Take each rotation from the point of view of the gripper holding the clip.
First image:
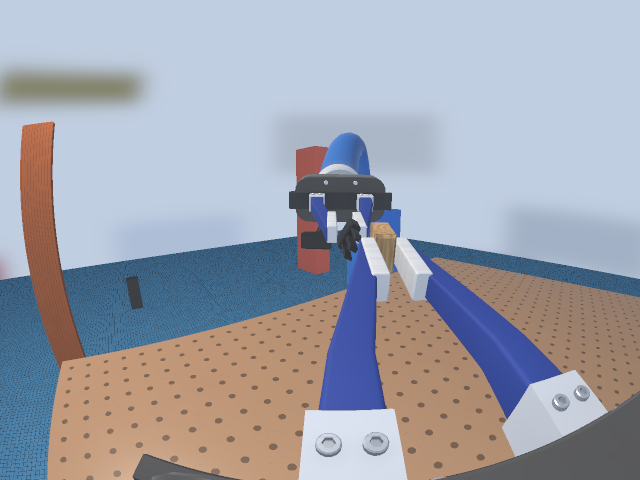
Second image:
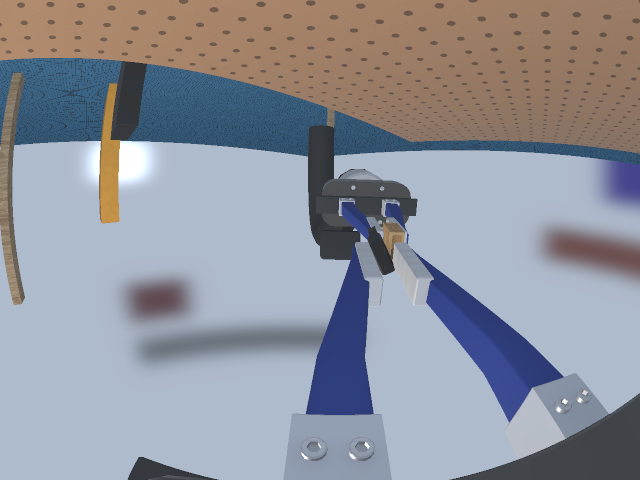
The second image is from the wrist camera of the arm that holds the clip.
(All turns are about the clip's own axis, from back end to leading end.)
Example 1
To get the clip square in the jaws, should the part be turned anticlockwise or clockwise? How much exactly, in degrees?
clockwise, 28 degrees
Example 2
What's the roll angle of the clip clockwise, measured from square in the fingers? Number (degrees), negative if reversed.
-28
